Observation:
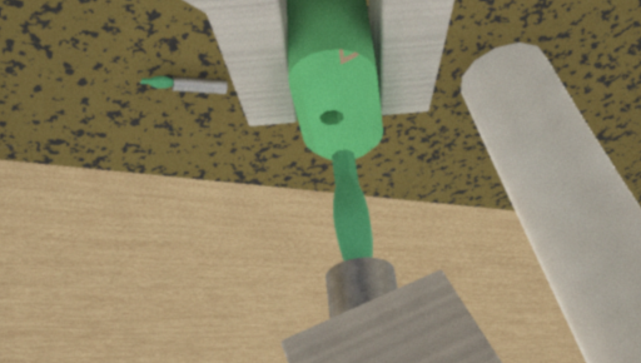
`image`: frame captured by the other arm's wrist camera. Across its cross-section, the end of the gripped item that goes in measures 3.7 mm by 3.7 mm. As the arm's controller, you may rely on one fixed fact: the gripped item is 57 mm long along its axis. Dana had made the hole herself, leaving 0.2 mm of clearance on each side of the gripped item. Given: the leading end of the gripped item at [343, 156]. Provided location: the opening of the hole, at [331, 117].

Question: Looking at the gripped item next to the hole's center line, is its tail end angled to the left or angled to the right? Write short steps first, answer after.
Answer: Leading end at [343, 156]
20 mm back along its center line: [359, 268]
If it were straight, that would be at [353, 269]
The difference has a component of 5.8 px to the right
At about 6.88 px/mm, that's 5.8 / 6.88 = 0.8 mm
Its tail end leans asin(0.8 / 20) = 2° that way, so its leading end points to the left
Answer: right
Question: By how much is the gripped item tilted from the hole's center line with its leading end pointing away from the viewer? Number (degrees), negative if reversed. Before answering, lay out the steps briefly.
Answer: Leading end at [343, 156]
20 mm back along its center line: [359, 268]
If it were straight, that would be at [353, 269]
The difference has a component of 0.1 px toward the viewer
At about 3.0 px/mm, that's 0.1 / 3.0 = 0.0 mm
Its tail end leans asin(0.0 / 20) = 0° that way
Answer: 0
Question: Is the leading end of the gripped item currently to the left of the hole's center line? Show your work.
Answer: Leading end at [343, 156], hole at [331, 117]
Gap along the axis ≈ 8.3 mm
Pushed straight in, it lands at [339, 116]
Its miss has a component of 7.9 px to the right
Scale that way ≈ 5.78 px/mm
Offset = 7.9 / 5.78 = 1.4 mm
Answer: no
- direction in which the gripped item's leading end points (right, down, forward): [-0.09, -0.76, 0.65]
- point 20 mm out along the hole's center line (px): [339, 220]
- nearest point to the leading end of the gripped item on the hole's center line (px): [334, 157]
